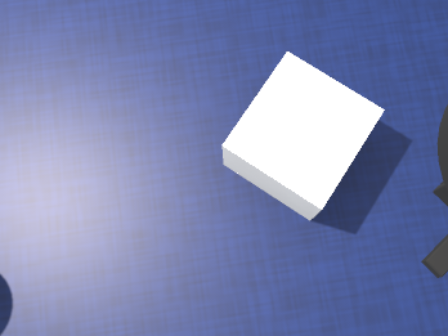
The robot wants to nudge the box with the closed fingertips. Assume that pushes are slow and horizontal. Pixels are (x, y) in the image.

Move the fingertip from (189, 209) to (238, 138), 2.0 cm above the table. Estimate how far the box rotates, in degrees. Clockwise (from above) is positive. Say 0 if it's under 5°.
17
